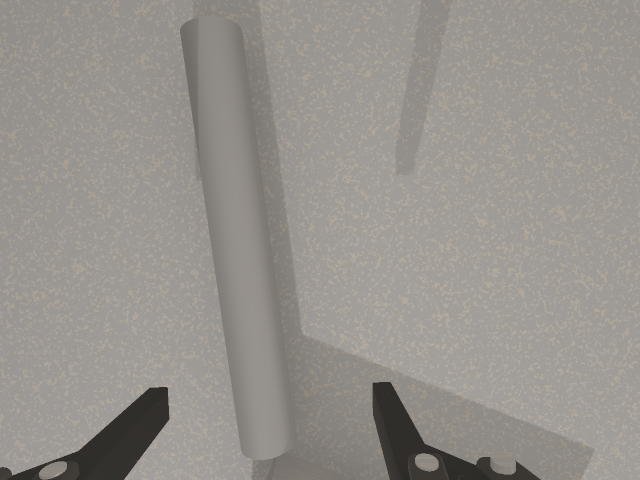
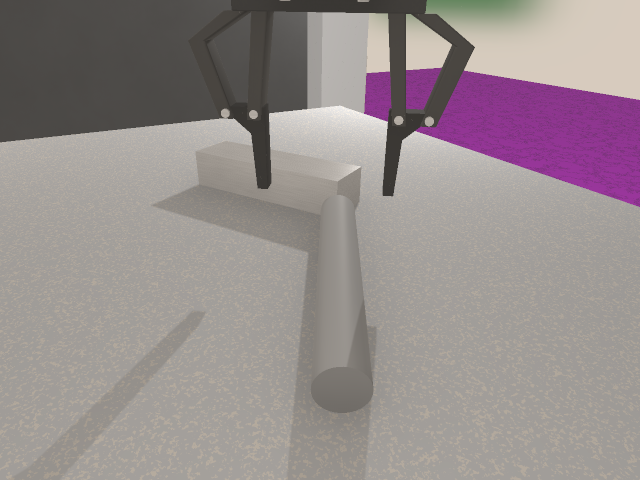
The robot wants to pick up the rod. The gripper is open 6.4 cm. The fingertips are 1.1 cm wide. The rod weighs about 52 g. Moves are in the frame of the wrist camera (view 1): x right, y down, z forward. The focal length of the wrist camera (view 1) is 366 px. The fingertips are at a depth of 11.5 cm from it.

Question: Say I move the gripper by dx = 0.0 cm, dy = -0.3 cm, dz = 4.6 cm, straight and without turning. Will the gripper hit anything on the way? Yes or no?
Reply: Yes

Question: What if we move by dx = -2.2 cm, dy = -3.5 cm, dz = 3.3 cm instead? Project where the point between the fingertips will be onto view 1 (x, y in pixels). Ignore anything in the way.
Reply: (227, 279)

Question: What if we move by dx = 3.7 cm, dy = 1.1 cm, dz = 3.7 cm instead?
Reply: (372, 387)

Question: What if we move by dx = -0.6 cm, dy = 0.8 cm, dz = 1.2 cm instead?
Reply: (257, 409)
